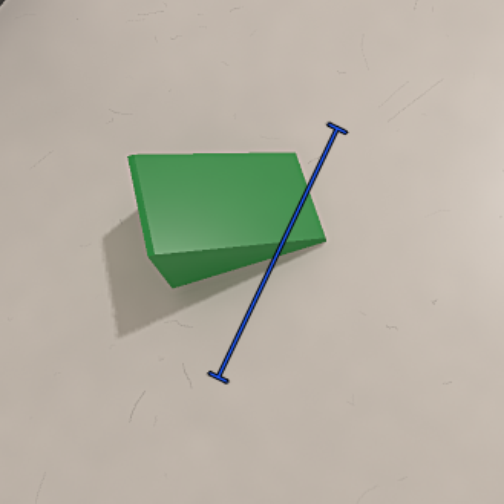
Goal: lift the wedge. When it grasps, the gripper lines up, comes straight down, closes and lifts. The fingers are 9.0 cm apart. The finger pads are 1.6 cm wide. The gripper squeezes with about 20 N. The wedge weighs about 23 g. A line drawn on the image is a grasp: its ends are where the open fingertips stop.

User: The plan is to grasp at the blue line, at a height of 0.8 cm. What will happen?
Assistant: It slips out of the fingers as they lift.
